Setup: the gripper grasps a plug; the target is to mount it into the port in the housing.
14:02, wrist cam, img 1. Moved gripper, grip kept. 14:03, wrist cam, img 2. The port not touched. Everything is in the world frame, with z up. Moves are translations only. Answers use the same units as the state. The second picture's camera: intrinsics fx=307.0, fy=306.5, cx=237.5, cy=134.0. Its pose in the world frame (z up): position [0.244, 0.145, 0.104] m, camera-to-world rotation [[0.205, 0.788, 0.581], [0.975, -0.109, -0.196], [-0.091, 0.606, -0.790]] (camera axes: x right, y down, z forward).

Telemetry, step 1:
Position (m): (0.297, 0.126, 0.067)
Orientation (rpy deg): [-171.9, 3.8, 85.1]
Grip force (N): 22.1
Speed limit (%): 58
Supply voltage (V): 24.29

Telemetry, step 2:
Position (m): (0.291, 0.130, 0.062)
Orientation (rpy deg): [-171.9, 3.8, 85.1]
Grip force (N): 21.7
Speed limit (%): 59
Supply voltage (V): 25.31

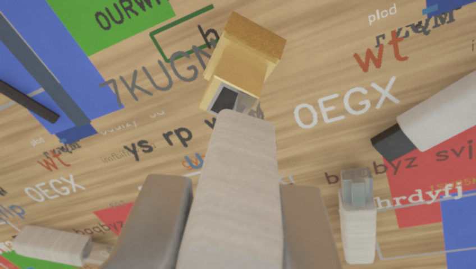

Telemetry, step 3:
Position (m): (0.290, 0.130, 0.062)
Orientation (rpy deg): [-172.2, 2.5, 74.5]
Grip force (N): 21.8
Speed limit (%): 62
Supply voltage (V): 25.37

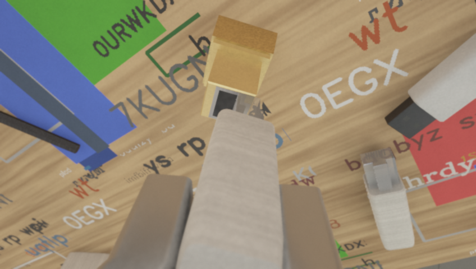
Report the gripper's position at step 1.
(0.297, 0.126, 0.067)
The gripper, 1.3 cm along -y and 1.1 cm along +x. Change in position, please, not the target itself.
(0.011, -0.013, 0.000)
